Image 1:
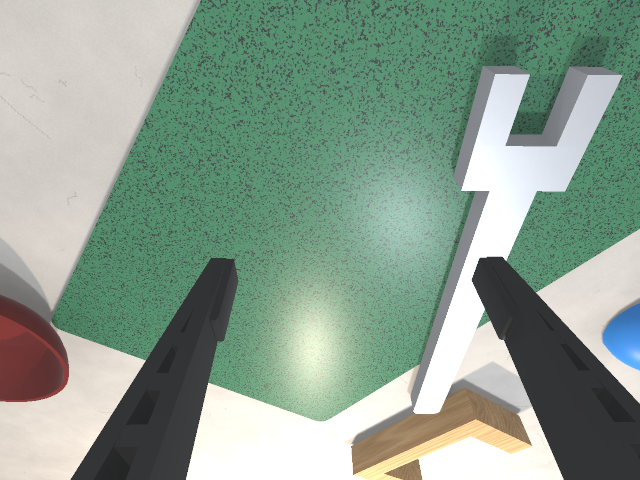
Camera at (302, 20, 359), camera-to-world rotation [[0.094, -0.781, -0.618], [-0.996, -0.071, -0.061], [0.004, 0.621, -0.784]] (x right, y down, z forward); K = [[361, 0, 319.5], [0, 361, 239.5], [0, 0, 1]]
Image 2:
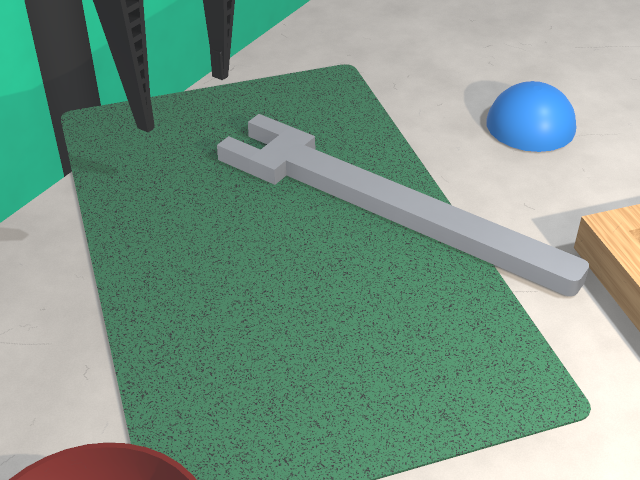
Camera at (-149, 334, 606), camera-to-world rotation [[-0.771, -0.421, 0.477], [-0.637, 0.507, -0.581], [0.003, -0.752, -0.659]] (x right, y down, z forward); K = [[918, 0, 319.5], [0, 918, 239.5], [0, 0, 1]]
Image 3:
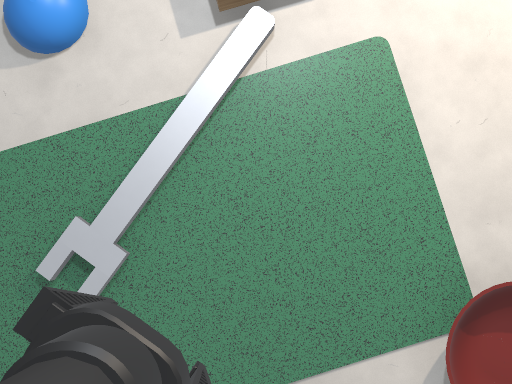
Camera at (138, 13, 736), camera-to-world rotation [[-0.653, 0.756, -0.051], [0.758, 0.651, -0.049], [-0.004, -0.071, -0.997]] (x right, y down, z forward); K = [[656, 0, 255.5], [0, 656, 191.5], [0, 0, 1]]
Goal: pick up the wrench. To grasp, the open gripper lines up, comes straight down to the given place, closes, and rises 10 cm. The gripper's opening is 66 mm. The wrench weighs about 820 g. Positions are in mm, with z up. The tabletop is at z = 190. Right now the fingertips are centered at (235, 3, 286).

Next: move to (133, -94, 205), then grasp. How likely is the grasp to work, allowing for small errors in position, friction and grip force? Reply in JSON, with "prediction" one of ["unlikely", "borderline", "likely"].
{"prediction": "borderline"}

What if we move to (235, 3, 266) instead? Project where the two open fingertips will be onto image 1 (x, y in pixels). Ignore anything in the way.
(247, 228) and (454, 227)

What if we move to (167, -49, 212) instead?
(359, 273) and (477, 272)
